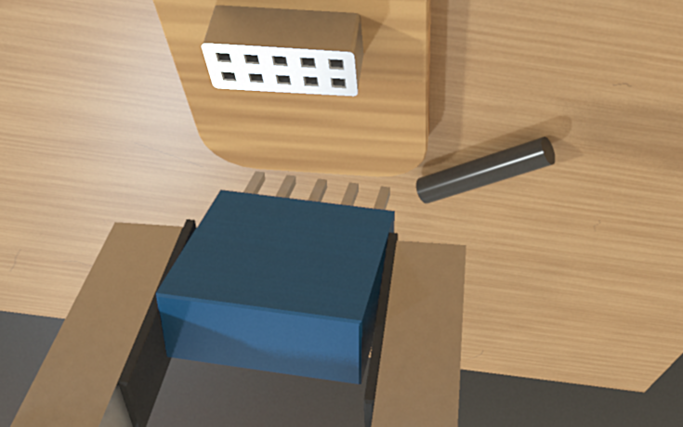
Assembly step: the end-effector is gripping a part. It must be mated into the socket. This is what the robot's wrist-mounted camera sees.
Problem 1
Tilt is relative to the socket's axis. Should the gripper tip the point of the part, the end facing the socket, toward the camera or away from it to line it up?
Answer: Toward the camera

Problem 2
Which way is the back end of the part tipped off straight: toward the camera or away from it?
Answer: The back end is tipped toward the camera.

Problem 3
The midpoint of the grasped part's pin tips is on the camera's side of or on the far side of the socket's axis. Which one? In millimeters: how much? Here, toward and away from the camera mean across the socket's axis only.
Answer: 4.2 mm to the camera's side

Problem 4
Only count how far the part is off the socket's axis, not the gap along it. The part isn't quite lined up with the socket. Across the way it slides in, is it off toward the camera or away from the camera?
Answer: toward

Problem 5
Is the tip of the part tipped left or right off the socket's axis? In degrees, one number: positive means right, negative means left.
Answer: 9

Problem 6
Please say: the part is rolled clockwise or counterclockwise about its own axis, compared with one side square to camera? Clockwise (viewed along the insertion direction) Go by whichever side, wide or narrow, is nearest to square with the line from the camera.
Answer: Counterclockwise

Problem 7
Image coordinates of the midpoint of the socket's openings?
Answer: (281, 70)

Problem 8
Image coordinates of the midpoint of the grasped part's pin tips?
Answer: (322, 196)

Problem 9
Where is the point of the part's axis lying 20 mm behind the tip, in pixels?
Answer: (287, 276)

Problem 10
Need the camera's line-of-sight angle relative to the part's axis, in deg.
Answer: 38

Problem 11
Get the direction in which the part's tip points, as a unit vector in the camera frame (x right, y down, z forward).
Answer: [0.14, -0.52, 0.84]

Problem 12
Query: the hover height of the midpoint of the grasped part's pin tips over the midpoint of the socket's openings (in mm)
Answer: 27.5

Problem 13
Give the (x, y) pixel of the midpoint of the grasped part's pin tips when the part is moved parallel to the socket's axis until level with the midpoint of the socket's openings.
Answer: (345, 68)
